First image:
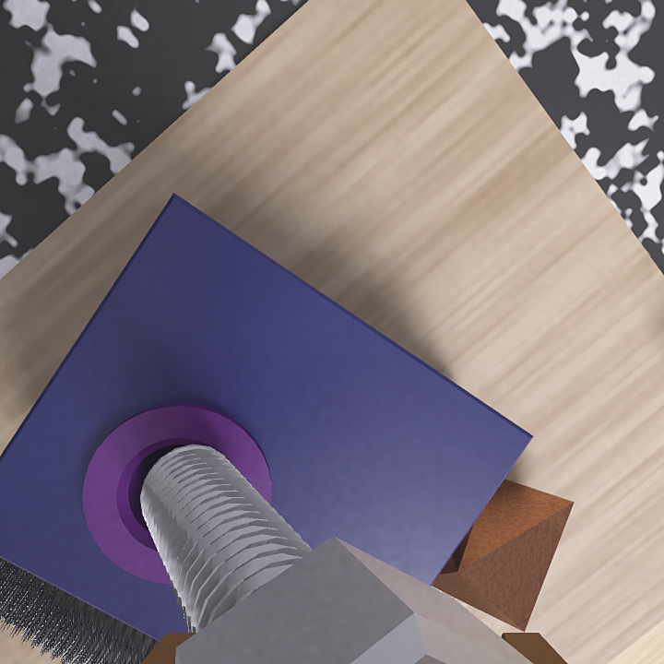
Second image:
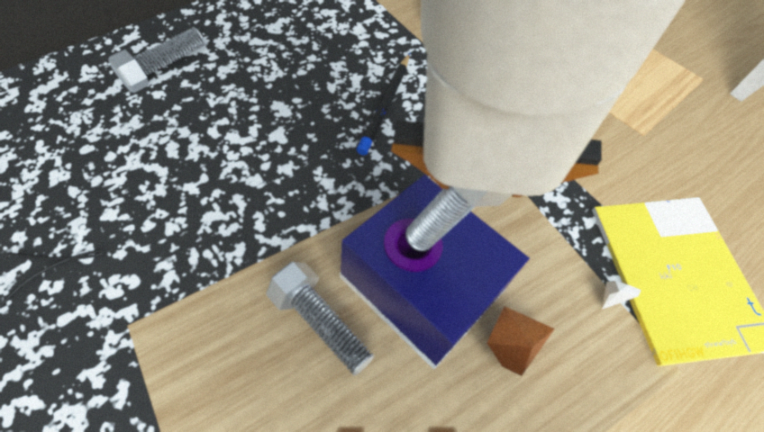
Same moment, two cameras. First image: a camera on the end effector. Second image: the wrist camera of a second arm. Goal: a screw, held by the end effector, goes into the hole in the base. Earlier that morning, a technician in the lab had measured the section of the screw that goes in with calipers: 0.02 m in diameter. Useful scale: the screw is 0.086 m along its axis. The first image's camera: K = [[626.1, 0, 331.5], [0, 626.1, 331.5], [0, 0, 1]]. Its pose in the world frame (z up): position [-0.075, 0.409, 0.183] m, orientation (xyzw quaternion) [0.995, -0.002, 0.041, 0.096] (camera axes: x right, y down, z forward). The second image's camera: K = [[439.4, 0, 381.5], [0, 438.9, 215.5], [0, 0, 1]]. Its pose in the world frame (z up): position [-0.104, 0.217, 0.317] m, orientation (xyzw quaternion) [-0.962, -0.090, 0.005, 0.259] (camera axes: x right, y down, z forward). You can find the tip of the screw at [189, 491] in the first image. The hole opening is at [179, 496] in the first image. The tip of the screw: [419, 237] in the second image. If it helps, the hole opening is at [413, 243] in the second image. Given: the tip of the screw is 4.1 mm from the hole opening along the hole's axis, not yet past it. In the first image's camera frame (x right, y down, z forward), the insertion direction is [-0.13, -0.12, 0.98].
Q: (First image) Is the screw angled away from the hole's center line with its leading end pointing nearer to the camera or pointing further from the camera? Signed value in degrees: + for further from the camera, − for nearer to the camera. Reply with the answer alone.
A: +6
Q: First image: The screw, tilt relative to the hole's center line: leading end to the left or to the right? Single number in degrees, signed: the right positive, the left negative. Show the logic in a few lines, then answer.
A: Leading end at [189, 491]
50 mm back along its center line: [267, 614]
If it were straight, that would be at [152, 639]
The difference has a component of 106.6 px to the right
At about 7.81 px/mm, that's 106.6 / 7.81 = 13.6 mm
Its rear end leans asin(13.6 / 50) = 16° that way, so its leading end points to the left
So: -16
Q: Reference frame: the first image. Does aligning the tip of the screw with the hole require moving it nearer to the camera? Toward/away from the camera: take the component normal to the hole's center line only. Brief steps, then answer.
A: The first image: leading end at [189, 491], hole at [179, 496]
The second image: leading end at [419, 237], hole at [413, 243]
Let g be the gap along the axis, d the offset away from the first image's camera, and s the offset to the right in the first image
s ≈ 1.8 mm
In the first image it looks -1.6 mm out along the axis: 0.38 g + 0.93 d - 0.02 s = -1.6
In the second image it looks 4.7 mm out along the axis: 0.52 g - 0.84 d - 0.13 s = 4.7
Solving: g = 4.1 mm, d = -3.3 mm
So: no
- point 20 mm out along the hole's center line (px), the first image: [166, 539]
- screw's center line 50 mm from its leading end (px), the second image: [458, 198]
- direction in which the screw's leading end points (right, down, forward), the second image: [-0.38, 0.48, 0.79]
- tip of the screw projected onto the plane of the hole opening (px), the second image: [417, 240]
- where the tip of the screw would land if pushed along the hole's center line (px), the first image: [191, 483]
